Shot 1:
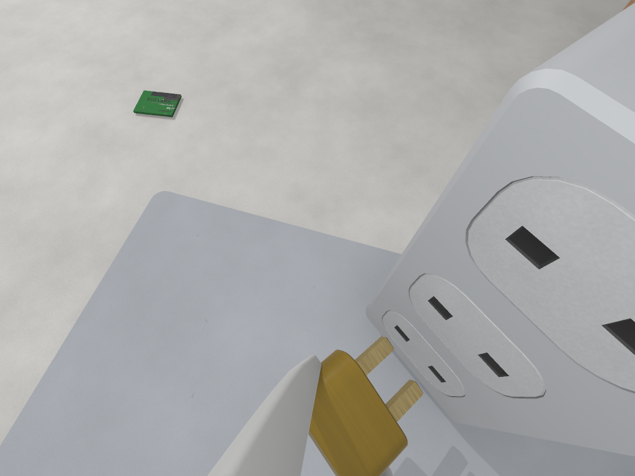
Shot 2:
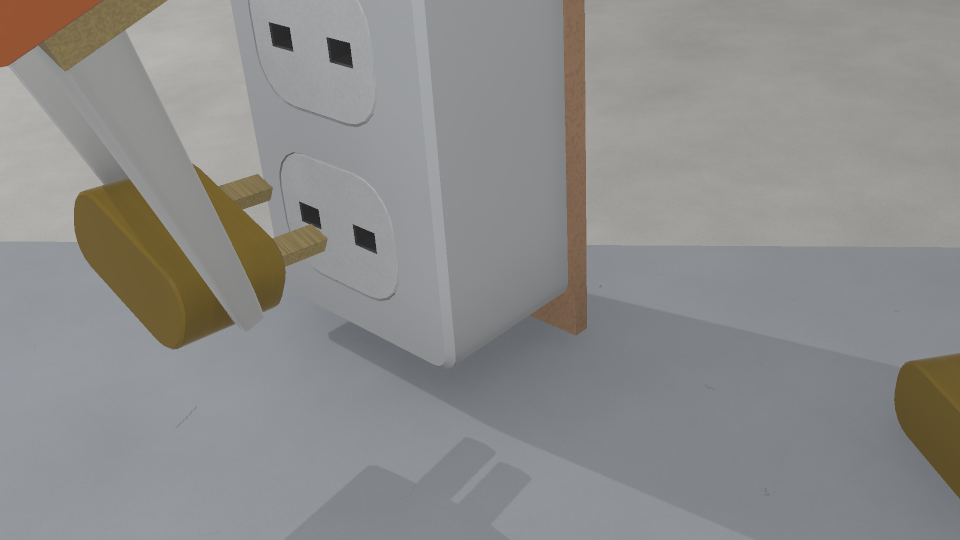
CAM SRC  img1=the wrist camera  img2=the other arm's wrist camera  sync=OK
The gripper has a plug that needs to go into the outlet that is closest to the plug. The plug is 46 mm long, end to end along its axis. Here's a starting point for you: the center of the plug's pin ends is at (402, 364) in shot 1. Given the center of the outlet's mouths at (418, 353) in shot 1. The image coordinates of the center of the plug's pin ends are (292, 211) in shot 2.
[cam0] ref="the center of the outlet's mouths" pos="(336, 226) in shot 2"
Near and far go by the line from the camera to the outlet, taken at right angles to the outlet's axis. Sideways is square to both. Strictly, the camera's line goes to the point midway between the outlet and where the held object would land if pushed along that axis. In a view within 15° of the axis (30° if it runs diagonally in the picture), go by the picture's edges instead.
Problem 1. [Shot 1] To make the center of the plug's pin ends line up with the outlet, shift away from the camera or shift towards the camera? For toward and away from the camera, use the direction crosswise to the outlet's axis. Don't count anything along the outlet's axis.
Away
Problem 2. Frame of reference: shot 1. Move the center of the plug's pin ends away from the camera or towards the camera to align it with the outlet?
Away
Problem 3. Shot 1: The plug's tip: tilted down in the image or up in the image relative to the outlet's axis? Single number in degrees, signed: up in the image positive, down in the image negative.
+1.4
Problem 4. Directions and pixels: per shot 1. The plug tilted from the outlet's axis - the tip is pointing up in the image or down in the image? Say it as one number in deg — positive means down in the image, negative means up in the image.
-1.4
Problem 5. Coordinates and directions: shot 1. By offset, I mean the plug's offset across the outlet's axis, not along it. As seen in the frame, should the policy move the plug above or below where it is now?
Below
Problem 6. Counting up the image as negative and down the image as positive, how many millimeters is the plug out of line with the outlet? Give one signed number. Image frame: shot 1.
-1.1 mm
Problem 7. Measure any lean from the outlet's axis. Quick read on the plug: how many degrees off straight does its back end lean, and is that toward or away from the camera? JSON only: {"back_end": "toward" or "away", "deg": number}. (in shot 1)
{"back_end": "toward", "deg": 5.7}
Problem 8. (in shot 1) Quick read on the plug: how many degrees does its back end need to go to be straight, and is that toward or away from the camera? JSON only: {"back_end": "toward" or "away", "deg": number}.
{"back_end": "away", "deg": 5.7}
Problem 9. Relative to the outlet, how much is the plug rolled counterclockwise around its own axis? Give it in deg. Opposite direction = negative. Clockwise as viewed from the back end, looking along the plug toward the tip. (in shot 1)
-20.5
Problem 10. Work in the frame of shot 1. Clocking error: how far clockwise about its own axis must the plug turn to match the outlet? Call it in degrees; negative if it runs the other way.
-20.5
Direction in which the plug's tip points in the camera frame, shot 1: [0.77, -0.51, 0.38]
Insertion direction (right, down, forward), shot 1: [0.79, -0.54, 0.28]
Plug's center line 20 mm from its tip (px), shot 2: (225, 234)
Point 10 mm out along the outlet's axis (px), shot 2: (306, 241)
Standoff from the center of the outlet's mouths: 11.3 mm
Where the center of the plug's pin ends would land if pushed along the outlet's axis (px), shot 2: (327, 194)
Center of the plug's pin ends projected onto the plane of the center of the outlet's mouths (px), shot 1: (421, 346)
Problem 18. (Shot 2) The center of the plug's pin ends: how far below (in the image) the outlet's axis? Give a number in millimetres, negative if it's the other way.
-8.5
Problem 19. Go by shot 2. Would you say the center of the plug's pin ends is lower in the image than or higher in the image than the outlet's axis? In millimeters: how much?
8.5 mm higher
